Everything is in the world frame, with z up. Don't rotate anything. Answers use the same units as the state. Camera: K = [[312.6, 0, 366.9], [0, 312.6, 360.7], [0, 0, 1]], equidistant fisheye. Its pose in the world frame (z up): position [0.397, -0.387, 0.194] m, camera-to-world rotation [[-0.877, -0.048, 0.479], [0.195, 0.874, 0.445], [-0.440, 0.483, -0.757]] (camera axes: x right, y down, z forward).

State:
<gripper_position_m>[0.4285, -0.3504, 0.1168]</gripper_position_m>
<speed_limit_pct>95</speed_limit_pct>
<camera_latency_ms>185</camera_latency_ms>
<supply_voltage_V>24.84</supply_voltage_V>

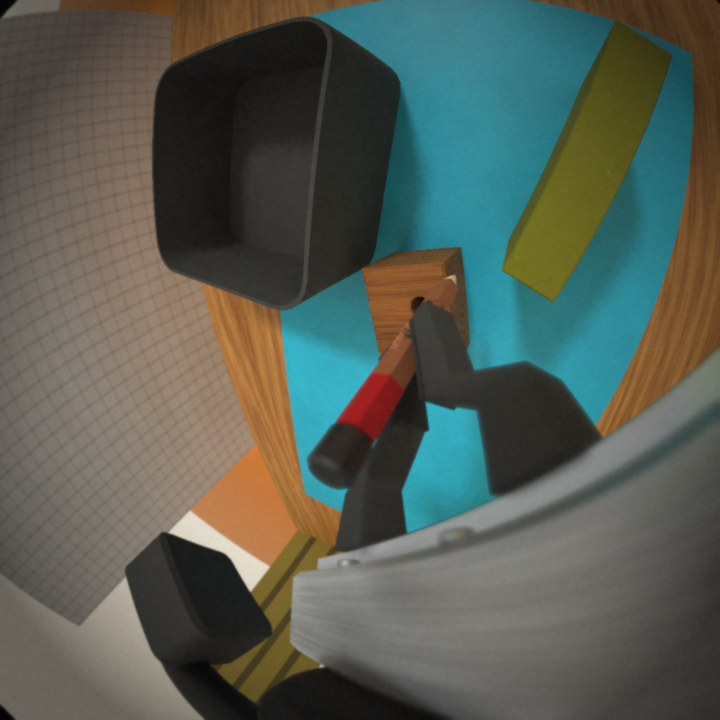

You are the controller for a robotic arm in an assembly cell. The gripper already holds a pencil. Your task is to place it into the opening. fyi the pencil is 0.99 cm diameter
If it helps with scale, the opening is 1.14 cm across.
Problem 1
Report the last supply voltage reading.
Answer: 24.84 V
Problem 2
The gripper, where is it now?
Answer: [0.4285, -0.3504, 0.1168]
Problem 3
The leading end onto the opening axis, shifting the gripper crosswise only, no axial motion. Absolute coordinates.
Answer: [0.4494, -0.3325, 0.1168]
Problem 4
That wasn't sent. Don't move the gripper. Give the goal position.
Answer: [0.4285, -0.3504, 0.1168]
